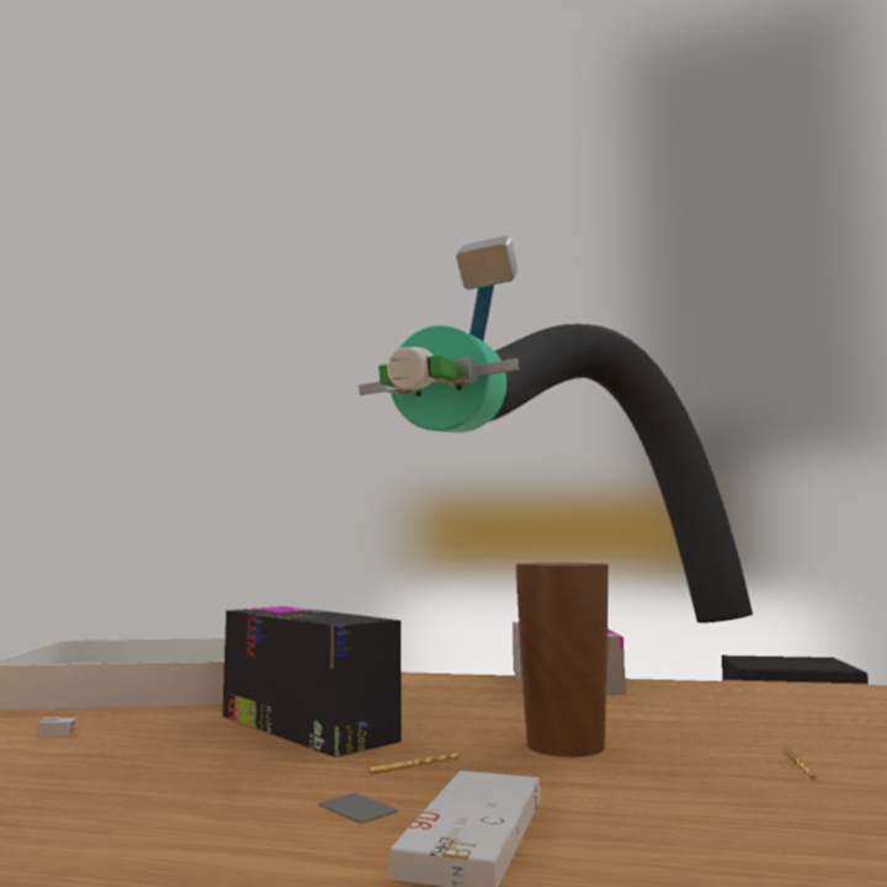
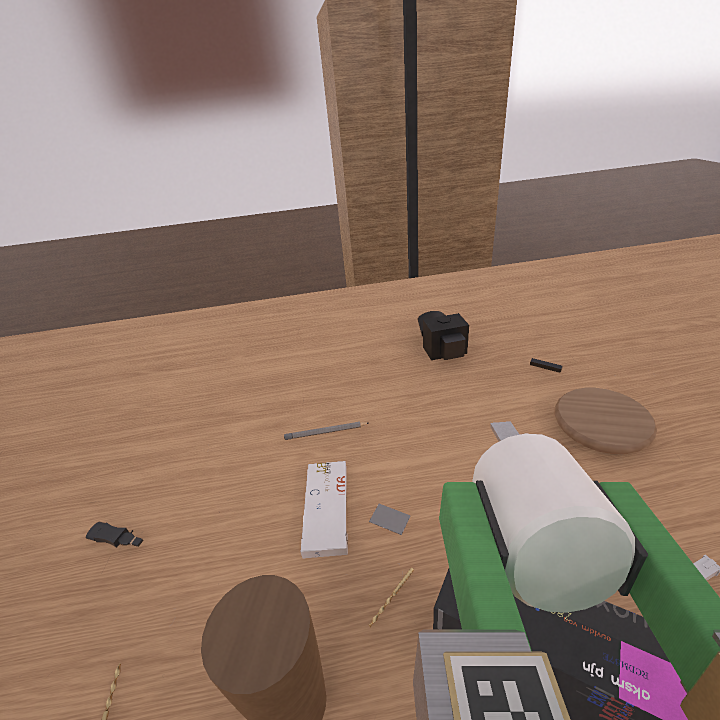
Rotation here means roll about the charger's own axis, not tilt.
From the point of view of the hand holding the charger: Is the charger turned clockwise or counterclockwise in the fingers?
counterclockwise
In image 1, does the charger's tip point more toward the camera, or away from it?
toward
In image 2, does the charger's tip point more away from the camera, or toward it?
away
